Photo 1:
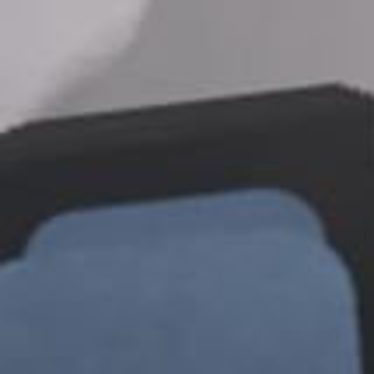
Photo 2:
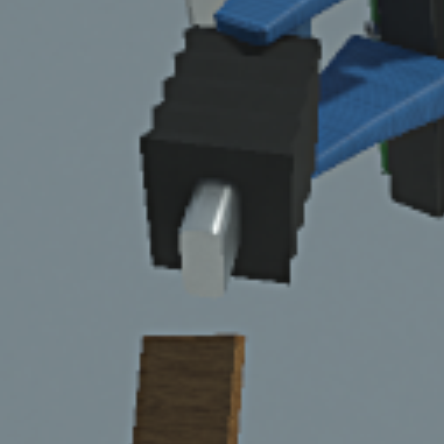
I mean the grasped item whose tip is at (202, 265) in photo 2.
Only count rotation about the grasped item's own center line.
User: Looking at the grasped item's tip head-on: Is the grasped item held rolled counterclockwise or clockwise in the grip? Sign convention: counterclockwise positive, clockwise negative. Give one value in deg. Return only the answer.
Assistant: -8

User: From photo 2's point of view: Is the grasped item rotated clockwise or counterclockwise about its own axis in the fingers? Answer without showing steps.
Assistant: clockwise
